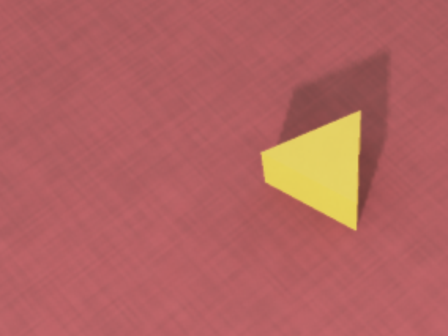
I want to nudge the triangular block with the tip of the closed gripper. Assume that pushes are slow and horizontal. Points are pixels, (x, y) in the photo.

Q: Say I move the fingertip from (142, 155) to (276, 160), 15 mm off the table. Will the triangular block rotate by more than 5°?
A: No.
